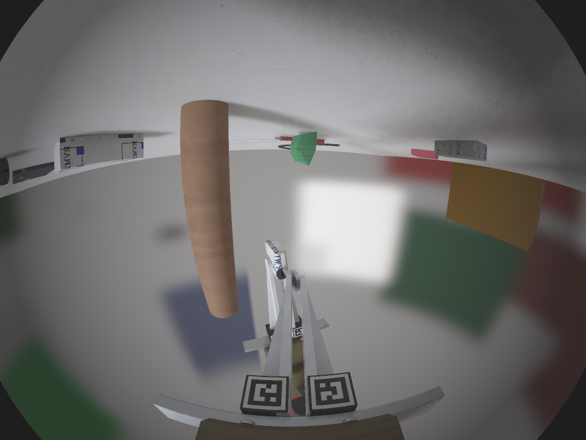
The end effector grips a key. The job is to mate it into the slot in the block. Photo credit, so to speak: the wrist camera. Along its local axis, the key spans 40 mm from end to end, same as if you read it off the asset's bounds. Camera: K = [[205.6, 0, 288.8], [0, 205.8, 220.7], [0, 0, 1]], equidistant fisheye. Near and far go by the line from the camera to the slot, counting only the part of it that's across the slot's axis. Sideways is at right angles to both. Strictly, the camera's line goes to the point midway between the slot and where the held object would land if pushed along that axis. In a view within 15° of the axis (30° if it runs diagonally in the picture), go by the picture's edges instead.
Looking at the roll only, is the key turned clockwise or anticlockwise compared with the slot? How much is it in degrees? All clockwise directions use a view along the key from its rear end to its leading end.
Can't tell exactly from this view: somewhere between 11° clockwise and 28° anticlockwise. I'd look again from closer, or from another side.
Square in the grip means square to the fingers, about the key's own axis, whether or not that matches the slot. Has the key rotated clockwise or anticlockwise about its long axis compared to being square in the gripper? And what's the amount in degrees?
Can't tell exactly from this view: somewhere between 19° clockwise and 20° anticlockwise. I'd look again from closer, or from another side.
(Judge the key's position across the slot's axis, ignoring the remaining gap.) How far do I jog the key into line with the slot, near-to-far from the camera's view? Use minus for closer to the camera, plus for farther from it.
+3 mm
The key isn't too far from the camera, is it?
No, it isn't.
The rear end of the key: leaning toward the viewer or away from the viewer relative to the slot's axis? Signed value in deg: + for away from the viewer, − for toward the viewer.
-5
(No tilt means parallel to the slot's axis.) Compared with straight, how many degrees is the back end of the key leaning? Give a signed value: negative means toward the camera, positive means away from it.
-5°
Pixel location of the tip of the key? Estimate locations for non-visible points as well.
(283, 269)
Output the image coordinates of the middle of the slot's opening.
(282, 273)
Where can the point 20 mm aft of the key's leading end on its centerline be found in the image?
(290, 277)
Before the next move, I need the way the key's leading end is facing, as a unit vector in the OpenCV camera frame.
[-0.31, -0.09, 0.95]
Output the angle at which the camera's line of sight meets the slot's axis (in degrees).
31
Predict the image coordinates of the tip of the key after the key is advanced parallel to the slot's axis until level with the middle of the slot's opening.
(283, 269)
